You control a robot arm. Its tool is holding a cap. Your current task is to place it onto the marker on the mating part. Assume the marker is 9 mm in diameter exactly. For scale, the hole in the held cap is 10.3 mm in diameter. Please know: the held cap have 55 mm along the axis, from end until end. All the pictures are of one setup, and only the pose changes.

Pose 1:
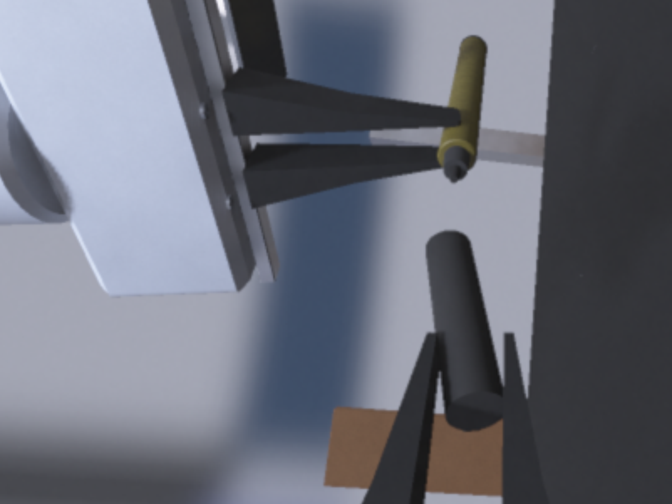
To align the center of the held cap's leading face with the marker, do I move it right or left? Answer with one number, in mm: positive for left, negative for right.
1.3

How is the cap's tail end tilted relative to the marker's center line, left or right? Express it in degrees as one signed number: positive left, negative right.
-11.0

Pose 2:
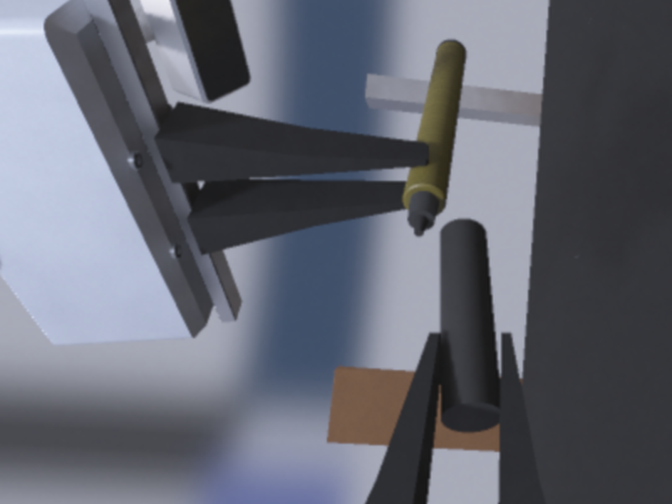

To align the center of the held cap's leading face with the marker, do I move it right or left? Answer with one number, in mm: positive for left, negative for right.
12.5

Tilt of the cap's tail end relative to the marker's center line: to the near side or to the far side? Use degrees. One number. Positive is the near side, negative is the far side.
-2.4

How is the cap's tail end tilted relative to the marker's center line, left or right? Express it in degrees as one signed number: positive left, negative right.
-5.8

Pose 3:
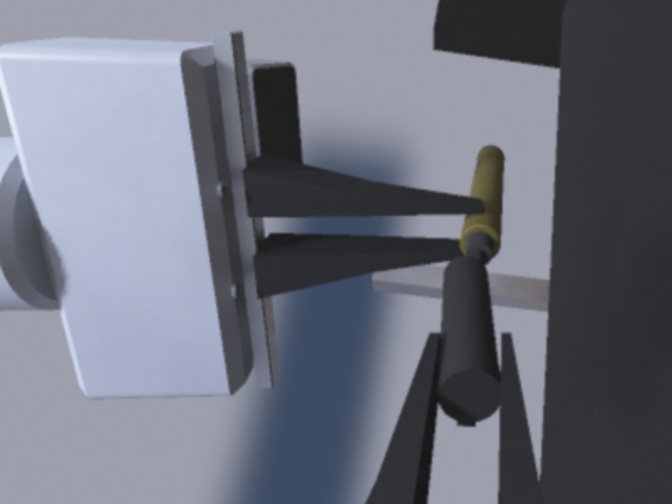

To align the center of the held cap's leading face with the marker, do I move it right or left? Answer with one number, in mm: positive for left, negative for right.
-3.1

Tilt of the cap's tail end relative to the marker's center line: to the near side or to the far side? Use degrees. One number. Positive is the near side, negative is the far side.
0.8

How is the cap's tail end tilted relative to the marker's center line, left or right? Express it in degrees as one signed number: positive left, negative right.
-5.2

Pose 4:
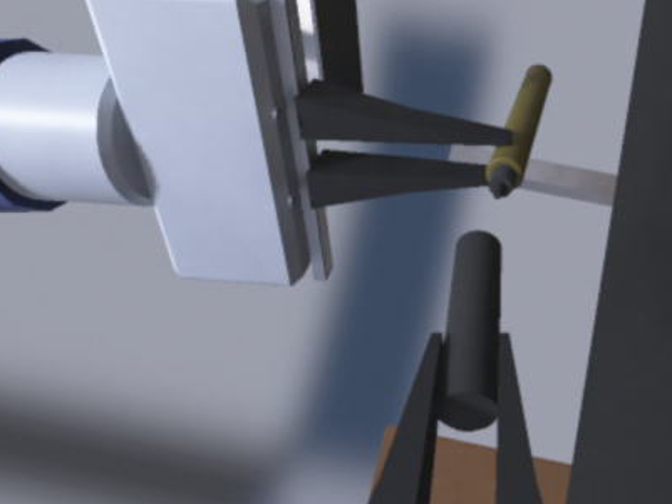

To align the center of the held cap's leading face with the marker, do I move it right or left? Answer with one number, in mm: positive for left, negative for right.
-0.1

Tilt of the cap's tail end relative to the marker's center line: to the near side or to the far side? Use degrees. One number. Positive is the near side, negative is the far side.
-0.7

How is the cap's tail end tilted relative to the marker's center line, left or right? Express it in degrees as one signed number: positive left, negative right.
-9.4

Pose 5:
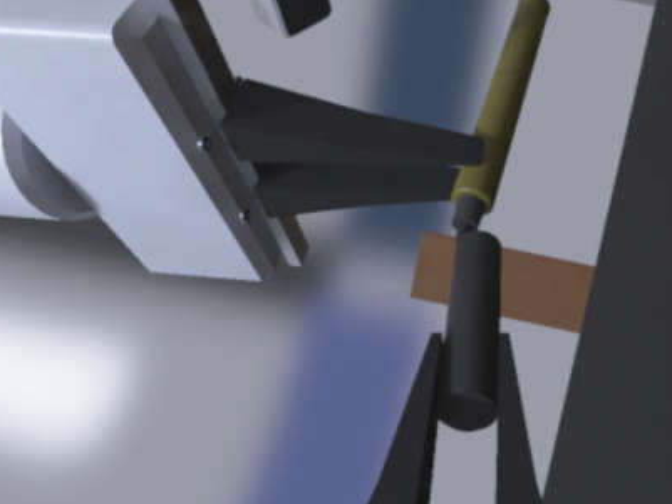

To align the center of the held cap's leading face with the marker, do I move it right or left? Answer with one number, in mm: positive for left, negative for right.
5.8

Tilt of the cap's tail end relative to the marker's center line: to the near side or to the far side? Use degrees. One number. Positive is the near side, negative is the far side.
19.4

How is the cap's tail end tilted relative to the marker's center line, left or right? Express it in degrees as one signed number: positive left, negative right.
-7.1

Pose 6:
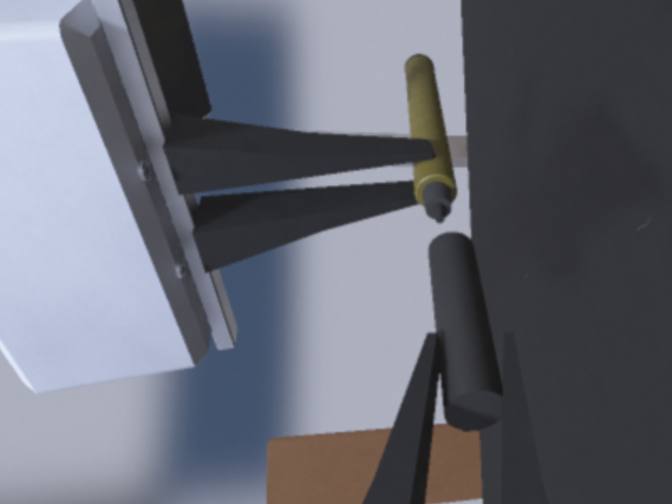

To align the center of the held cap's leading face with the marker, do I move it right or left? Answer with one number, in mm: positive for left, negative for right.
1.9

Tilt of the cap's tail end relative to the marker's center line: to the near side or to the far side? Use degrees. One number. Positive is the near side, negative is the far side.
0.5

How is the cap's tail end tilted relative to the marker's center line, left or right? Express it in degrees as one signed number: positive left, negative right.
0.0

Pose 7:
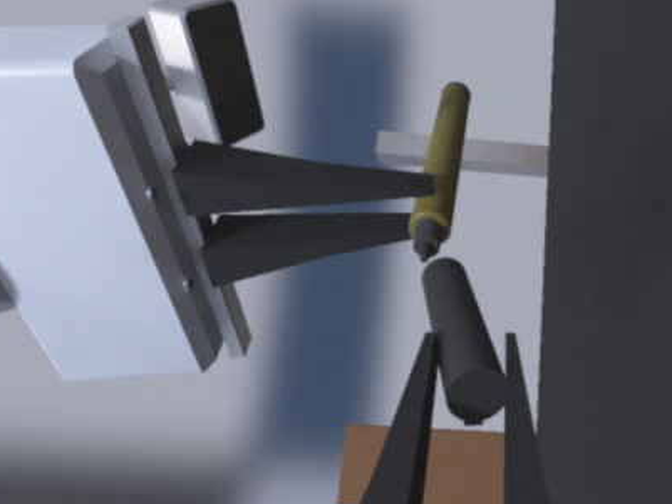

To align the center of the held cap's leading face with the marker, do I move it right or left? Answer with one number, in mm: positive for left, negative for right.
6.6

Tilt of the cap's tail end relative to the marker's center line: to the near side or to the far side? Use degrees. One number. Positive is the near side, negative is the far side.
16.4

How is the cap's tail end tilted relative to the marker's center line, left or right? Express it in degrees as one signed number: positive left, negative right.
-10.3

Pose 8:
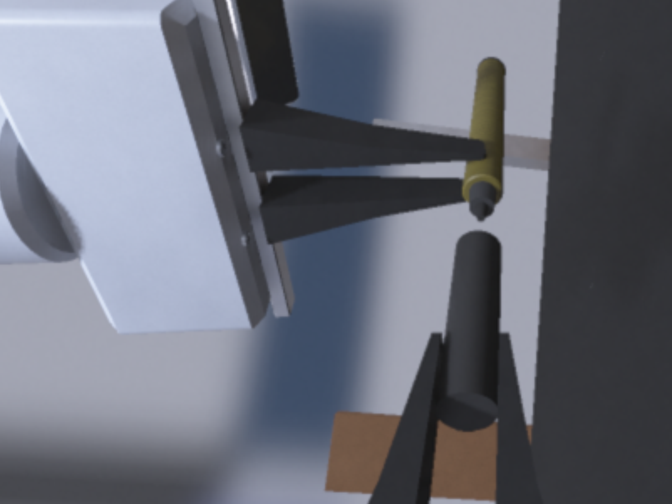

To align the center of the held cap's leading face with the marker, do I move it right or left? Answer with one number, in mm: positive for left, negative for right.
0.0

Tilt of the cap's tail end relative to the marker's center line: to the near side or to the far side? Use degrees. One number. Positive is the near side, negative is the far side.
0.0

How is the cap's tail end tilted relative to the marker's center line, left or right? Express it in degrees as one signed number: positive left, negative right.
0.0
